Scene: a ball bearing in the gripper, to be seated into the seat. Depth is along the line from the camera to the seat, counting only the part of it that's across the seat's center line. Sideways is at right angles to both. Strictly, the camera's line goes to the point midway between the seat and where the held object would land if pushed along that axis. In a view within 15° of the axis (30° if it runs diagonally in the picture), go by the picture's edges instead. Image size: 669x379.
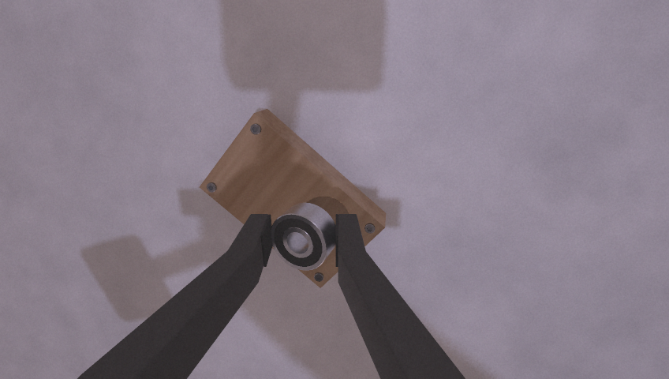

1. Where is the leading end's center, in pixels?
(310, 230)

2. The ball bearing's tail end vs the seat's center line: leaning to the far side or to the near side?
Far side

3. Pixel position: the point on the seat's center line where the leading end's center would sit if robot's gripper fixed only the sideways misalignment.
(311, 250)

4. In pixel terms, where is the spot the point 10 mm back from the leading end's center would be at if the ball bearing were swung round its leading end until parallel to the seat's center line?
(304, 240)

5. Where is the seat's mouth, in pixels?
(324, 220)

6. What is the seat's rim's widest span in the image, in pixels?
51 px

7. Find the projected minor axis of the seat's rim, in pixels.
45 px

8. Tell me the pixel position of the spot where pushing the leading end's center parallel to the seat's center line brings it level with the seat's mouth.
(324, 203)

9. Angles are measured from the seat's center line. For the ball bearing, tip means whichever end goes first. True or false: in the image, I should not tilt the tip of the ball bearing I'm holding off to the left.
False

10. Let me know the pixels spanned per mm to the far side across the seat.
1.7

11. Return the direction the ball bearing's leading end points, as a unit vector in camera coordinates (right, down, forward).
[0.37, -0.35, 0.86]

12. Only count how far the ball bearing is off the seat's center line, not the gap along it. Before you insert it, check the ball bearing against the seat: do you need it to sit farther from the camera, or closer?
Farther

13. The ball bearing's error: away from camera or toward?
Toward the camera.
